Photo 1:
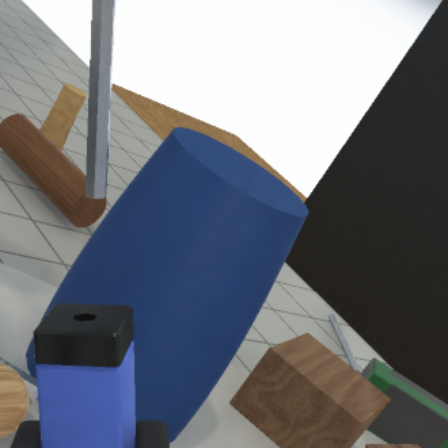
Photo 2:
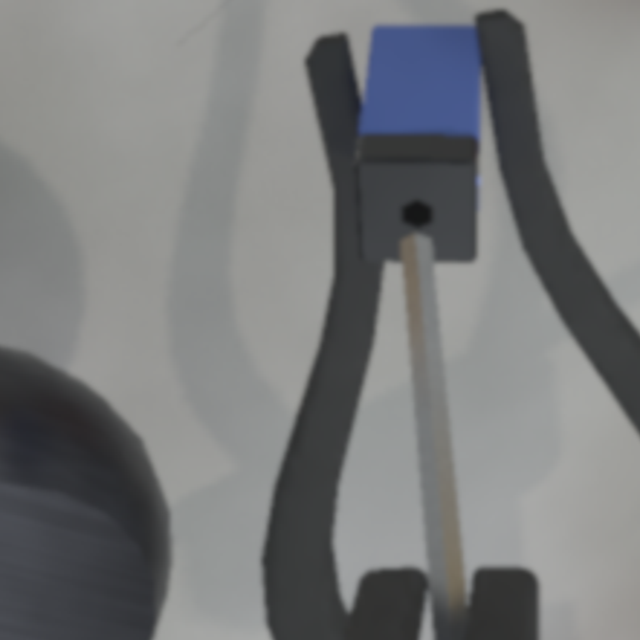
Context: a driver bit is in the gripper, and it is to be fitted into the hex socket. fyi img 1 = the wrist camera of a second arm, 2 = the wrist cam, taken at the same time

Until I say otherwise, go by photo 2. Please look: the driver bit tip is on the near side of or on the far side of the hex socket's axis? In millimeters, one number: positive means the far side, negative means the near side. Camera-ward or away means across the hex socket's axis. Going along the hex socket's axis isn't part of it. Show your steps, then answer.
Photo 2: tip at (416, 245), hex socket at (417, 214)
Photo 1: tip at (95, 196), hex socket at (84, 317)
Let g be the gap along the axis, d the offset away from photo 2's camera, and s the offset to the right in photo 2
s ≈ 0.1 mm
In photo 2 it looks 2.9 mm out along the axis: 0.57 g + 0.82 d = 2.9
In photo 1 it looks 17.7 mm out along the axis: 0.95 g - 0.31 d - 0.1 s = 17.7
Solving: g = 16.1 mm, d = -7.7 mm
Answer: -7.7

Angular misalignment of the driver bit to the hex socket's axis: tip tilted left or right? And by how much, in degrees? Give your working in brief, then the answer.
Tip at (416, 245)
30 mm back along its center line: (438, 485)
If it were straight, that would be at (401, 463)
The difference has a component of 38.7 px right
At about 12.31 px/mm, that's 38.7 / 12.31 = 3.1 mm
Its tail end leans asin(3.1 / 30) = 6° that way, so its tip points left
Answer: left, 6 degrees

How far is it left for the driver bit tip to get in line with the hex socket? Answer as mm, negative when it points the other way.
0.1

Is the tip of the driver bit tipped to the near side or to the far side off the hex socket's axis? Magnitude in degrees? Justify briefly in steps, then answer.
Tip at (416, 245)
30 mm back along its center line: (438, 485)
If it were straight, that would be at (401, 463)
The difference has a component of 21.6 px to the far side
At about 9.01 px/mm, that's 21.6 / 9.01 = 2.4 mm
Its tail end leans asin(2.4 / 30) = 5° that way, so its tip points to the near side
Answer: near side, 5 degrees
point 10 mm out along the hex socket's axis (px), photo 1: (81, 250)
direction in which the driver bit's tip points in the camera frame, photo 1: [-0.06, 0.87, 0.48]
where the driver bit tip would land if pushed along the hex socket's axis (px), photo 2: (422, 150)
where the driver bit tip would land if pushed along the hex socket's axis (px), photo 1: (99, 301)

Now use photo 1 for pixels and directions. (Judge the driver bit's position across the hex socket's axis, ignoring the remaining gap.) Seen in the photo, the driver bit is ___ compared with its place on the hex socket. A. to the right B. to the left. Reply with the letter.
A

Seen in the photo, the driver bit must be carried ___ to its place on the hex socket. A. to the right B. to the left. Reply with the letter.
B

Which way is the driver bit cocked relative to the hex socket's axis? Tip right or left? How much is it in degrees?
left, 4 degrees
